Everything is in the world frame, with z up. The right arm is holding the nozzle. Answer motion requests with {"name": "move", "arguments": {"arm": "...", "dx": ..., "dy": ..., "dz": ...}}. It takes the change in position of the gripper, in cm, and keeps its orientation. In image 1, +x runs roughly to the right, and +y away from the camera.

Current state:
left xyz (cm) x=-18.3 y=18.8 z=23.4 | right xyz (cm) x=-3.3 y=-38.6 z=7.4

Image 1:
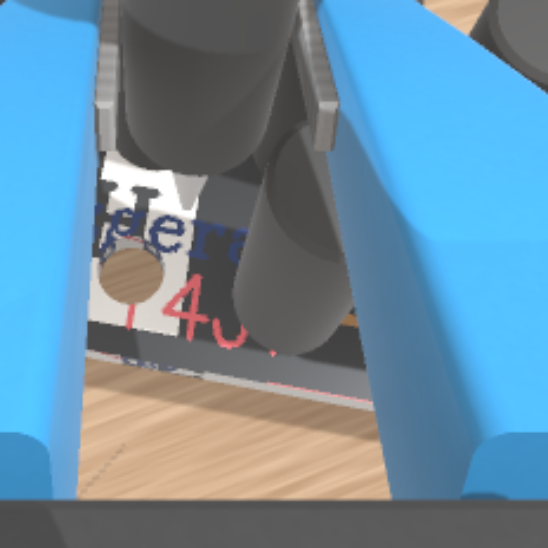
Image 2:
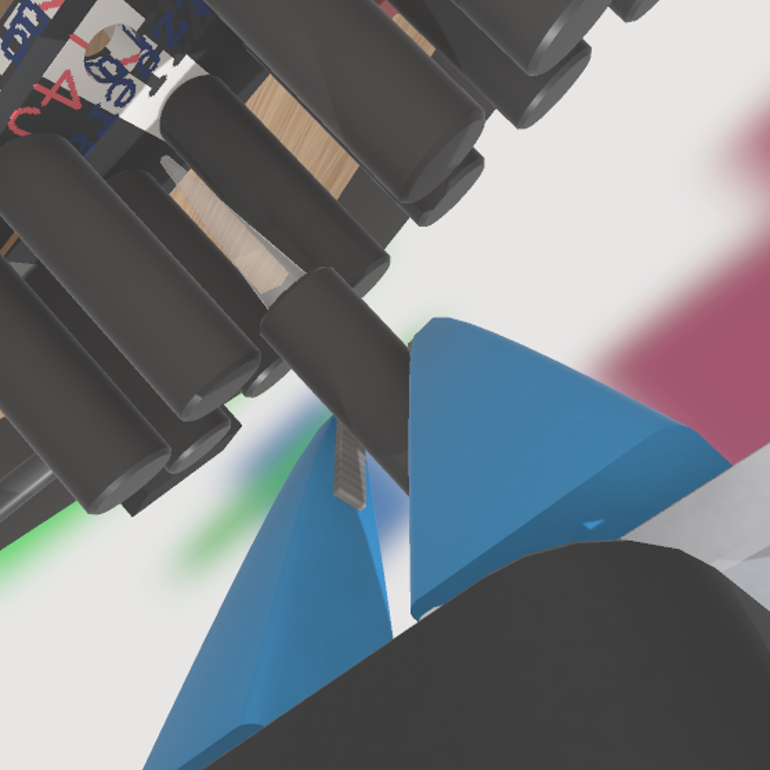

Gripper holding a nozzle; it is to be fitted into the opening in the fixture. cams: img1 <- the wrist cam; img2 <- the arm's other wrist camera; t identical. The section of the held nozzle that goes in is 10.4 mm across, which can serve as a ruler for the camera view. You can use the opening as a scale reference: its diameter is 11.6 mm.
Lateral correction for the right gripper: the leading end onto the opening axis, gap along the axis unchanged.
{"name": "move", "arguments": {"arm": "right", "dx": -0.9, "dy": -0.7, "dz": 0.0}}
